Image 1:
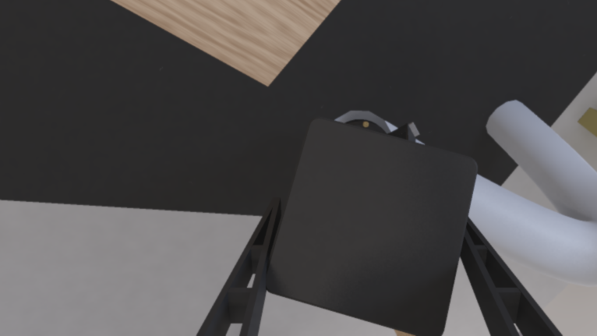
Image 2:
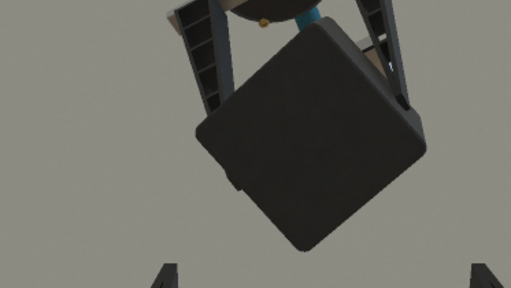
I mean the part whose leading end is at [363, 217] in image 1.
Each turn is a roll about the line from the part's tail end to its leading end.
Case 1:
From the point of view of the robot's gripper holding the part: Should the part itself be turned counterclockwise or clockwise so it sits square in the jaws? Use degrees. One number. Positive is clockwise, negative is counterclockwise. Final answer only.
-15
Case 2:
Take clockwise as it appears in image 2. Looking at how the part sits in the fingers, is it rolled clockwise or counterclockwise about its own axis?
Counterclockwise
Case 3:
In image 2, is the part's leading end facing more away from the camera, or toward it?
Toward
